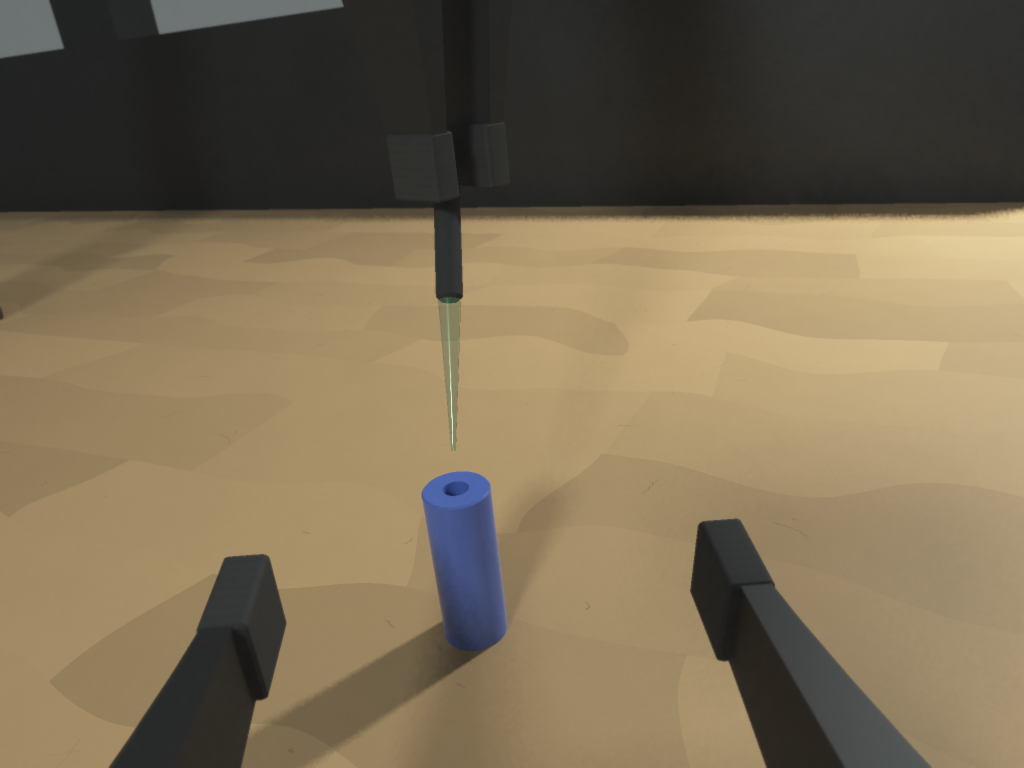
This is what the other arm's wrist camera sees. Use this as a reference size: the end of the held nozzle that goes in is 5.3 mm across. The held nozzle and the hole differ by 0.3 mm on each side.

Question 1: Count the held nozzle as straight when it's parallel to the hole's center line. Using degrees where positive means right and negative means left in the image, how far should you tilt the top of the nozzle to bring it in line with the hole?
-6.7°
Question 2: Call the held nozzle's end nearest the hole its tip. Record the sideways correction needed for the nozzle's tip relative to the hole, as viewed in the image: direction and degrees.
Right, 6.7°
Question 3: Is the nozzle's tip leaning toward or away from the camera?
It's leaning toward the camera.
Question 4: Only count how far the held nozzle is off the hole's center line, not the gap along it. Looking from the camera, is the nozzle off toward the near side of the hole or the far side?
Far side
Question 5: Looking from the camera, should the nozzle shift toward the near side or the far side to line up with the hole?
Near side
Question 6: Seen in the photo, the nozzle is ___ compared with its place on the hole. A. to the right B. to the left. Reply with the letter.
A
